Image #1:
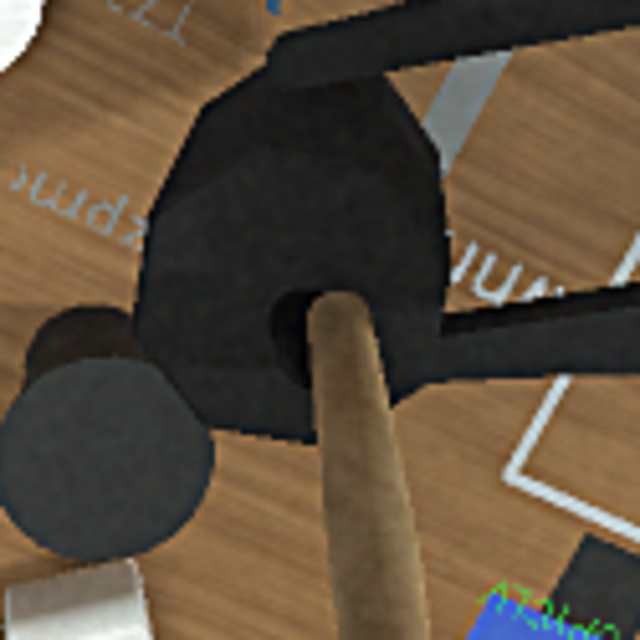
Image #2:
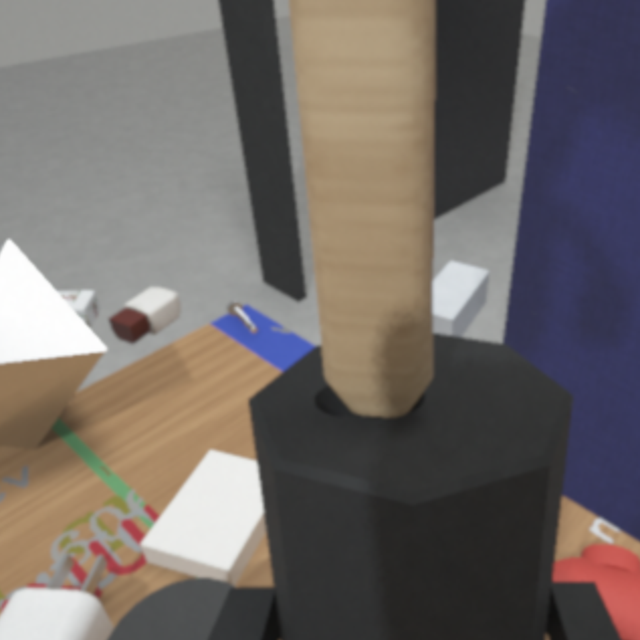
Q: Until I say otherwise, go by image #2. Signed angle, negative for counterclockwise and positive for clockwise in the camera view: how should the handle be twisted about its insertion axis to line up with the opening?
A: -9°
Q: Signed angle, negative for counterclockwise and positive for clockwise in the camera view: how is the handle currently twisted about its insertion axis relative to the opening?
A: 9°
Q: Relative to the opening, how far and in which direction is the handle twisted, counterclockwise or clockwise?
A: It's twisted 9° clockwise.
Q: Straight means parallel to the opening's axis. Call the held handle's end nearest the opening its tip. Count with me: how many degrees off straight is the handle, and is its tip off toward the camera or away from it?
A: 5 degrees, away from the camera.
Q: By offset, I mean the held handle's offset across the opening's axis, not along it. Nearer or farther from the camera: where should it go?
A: farther
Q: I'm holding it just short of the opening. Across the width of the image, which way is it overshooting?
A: To the right.
